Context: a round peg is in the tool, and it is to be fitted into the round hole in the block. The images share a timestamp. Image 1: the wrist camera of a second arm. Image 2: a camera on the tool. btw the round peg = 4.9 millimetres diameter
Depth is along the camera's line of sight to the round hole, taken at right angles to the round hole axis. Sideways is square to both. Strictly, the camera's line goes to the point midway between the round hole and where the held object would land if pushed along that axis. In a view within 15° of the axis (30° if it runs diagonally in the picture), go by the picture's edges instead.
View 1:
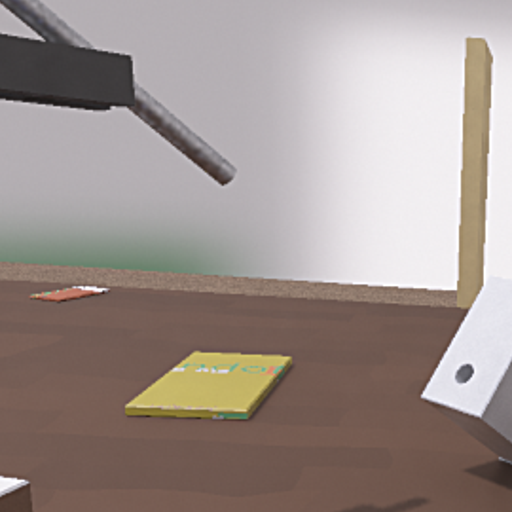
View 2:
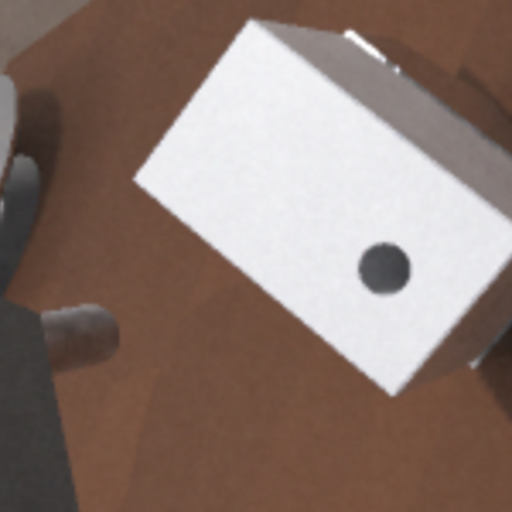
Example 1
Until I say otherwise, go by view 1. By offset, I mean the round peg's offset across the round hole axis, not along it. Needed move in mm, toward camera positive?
1 mm

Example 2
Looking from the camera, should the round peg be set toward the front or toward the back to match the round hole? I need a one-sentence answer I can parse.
It should be set toward the front.
